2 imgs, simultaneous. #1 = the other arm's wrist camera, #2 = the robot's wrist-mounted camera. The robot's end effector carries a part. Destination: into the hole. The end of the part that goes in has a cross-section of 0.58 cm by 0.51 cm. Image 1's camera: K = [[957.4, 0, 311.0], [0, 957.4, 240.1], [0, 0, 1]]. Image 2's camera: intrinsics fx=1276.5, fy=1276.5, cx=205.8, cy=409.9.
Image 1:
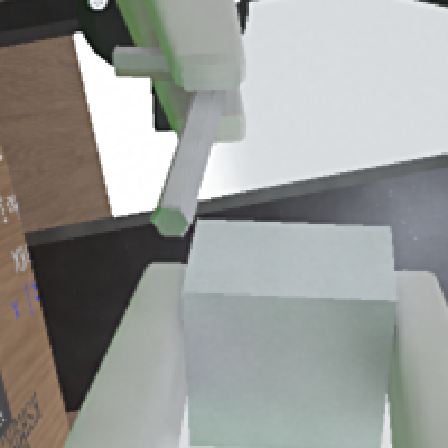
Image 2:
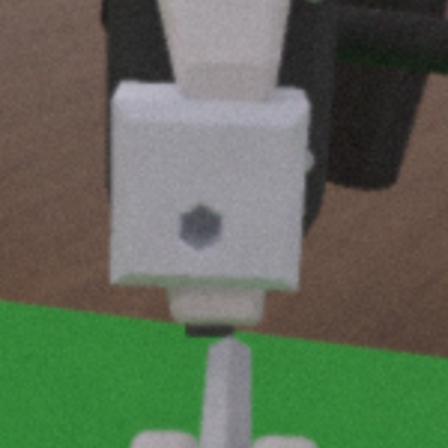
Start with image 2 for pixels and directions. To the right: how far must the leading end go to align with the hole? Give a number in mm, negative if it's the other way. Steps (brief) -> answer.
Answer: Leading end at (229, 357), hole at (200, 229)
Gap along the axis ≈ 9.8 mm
Pushed straight in, it lands at (228, 332)
Its miss has a component of 28.0 px to the right
Scale that way ≈ 7.74 px/mm
Offset = 28.0 / 7.74 = 3.6 mm
Answer: -3.6
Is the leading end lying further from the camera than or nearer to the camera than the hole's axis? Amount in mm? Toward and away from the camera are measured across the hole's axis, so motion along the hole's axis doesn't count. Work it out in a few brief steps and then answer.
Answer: Image 2: leading end at (229, 357), hole at (200, 229)
Image 1: leading end at (171, 222), hole at (264, 293)
Let g be the gap along the axis, d the offset away from image 2's camera, and s the offset to the right in image 2
s ≈ 3.6 mm
In image 2 it looks 15.6 mm out along the axis: 0.25 g + 0.97 d - 0.04 s = 15.6
In image 1 it looks 8.6 mm out along the axis: 0.62 g - 0.02 d + 0.79 s = 8.6
Solving: g = 9.7 mm, d = 13.7 mm
Answer: Further, 13.7 mm
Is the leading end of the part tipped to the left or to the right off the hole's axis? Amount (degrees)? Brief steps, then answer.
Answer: Leading end at (229, 357)
20 mm back along its center line: (226, 416)
If it were straight, that would be at (230, 419)
The difference has a component of 4.4 px to the left
At about 9.13 px/mm, that's 4.4 / 9.13 = 0.5 mm
Its tail end leans asin(0.5 / 20) = 1° that way, so its leading end points to the right
Answer: Right, 1 degree
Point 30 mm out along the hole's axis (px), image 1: (276, 176)
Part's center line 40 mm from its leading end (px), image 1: (207, 99)
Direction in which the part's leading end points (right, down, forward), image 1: [-0.04, 0.55, -0.83]
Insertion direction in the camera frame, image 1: [-0.02, 0.57, -0.82]
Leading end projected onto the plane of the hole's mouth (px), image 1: (160, 264)
